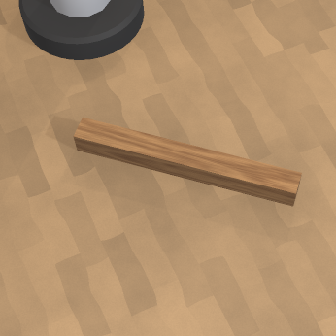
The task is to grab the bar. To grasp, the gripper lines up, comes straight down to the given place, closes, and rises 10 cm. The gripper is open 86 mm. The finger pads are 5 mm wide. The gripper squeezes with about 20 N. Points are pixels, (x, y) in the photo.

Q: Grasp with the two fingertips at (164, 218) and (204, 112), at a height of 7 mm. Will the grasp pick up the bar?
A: Yes.
